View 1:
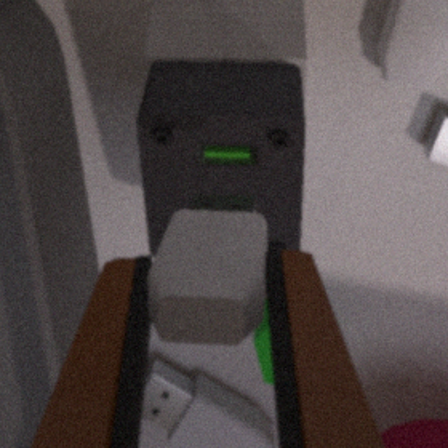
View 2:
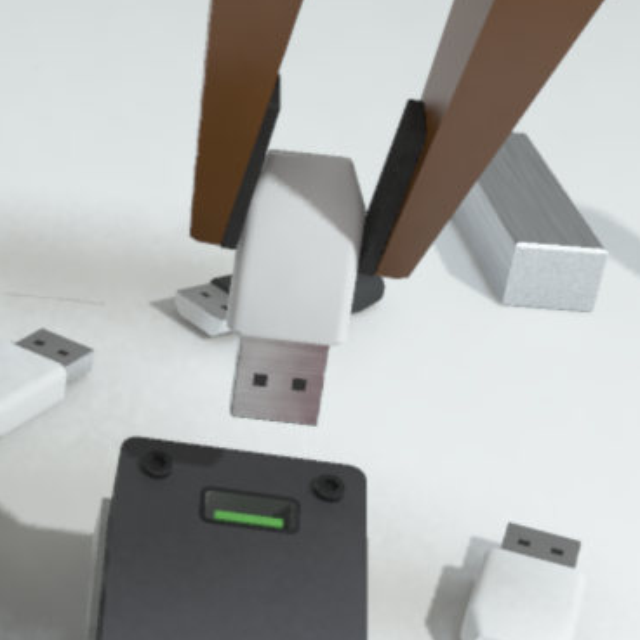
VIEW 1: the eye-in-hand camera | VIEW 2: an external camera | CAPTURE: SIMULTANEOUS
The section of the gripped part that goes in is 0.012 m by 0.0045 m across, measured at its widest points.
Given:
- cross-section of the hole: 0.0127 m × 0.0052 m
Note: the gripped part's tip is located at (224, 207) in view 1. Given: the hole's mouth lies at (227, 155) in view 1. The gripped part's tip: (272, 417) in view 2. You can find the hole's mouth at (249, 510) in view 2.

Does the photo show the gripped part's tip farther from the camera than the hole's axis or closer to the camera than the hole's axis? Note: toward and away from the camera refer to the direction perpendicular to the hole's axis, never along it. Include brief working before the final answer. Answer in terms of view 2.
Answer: View 2: leading end at (272, 417), hole at (249, 510)
View 1: leading end at (224, 207), hole at (227, 155)
Let g be the gap along the axis, d the offset away from view 2's camera, and s the offset to the right in view 2
s ≈ -0.1 mm
In view 2 it looks 13.2 mm out along the axis: 0.64 g + 0.77 d = 13.2
In view 1 it looks 8.9 mm out along the axis: 0.75 g - 0.66 d + 0.06 s = 8.9
Solving: g = 15.6 mm, d = 4.2 mm
=> farther

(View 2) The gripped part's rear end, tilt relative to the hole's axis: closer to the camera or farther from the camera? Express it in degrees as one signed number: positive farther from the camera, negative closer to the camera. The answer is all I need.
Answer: 32

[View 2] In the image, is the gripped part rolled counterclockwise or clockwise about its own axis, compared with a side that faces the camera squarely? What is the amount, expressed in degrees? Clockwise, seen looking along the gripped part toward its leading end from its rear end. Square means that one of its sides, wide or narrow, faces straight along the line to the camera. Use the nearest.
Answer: counterclockwise, 6 deg
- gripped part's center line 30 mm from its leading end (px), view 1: (206, 292)
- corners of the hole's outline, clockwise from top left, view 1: (197, 145), (256, 146), (256, 164), (198, 163)
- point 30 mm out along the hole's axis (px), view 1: (216, 302)
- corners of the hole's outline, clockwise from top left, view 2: (206, 490), (295, 502), (294, 530), (204, 518)
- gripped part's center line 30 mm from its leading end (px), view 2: (303, 205)
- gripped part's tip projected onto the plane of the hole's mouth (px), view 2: (254, 488)
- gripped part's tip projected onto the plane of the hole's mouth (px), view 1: (229, 140)
